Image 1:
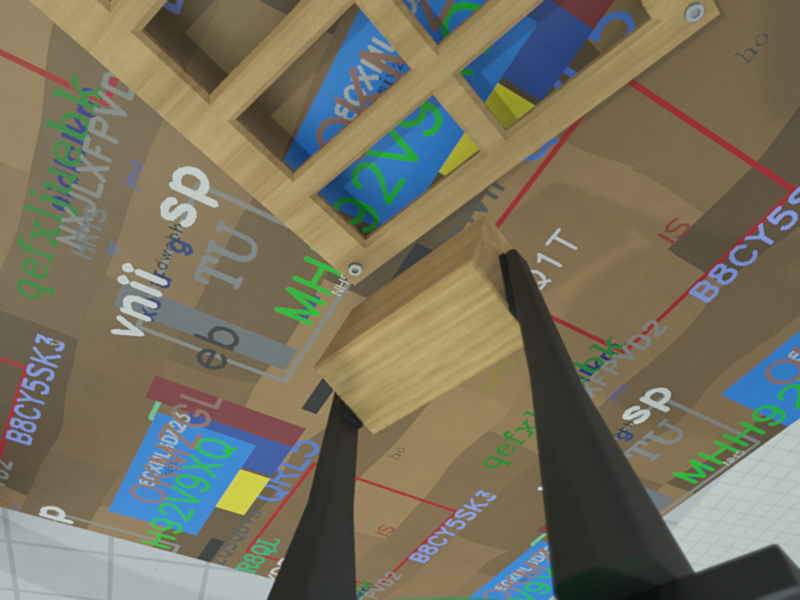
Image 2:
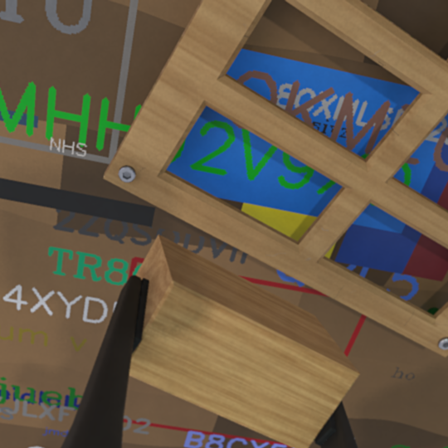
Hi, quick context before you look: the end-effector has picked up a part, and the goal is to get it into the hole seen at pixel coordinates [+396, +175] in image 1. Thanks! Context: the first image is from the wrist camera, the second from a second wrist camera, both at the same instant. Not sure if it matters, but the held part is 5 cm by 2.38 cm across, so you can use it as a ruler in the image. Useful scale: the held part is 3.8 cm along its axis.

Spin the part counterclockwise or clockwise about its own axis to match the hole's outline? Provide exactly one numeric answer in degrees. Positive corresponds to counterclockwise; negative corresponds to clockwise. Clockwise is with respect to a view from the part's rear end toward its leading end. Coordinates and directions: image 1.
0
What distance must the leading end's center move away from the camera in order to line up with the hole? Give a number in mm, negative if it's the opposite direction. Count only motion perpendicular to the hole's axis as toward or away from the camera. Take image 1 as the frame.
-17.7
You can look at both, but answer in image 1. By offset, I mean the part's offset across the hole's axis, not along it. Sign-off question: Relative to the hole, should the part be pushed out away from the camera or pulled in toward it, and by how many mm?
In toward the camera, 17.7 mm
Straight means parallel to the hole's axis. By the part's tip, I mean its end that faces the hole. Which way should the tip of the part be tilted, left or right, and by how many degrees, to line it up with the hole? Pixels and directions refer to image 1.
Left, 12 degrees
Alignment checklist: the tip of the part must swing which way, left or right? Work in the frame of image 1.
left
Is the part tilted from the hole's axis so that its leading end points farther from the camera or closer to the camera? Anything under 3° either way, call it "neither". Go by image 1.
Farther
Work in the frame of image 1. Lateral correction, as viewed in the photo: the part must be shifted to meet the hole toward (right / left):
Left
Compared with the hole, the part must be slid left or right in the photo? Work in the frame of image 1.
Left
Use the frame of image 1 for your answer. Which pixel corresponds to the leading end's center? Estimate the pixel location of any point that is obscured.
[441, 293]
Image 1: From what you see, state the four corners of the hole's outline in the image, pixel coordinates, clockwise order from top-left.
[315, 196], [433, 96], [481, 153], [365, 243]
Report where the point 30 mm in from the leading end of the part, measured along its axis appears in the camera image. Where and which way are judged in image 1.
[423, 340]
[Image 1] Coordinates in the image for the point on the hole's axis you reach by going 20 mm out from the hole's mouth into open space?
[398, 205]
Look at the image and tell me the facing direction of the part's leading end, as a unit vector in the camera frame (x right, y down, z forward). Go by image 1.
[0.21, -0.41, 0.89]
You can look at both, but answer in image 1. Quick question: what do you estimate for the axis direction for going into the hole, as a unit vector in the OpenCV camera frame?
[-0.02, -0.62, 0.79]
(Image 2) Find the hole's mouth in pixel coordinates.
[255, 182]
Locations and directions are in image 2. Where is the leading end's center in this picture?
[217, 311]
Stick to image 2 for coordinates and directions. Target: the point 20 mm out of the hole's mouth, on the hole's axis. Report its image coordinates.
[259, 216]
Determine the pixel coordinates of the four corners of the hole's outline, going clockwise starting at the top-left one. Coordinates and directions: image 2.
[206, 107], [346, 190], [298, 247], [164, 174]
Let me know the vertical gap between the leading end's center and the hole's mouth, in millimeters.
43.1 mm
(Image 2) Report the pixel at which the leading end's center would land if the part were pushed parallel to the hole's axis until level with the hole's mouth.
[215, 229]
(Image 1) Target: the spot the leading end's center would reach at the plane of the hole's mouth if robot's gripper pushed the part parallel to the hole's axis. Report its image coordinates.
[432, 219]
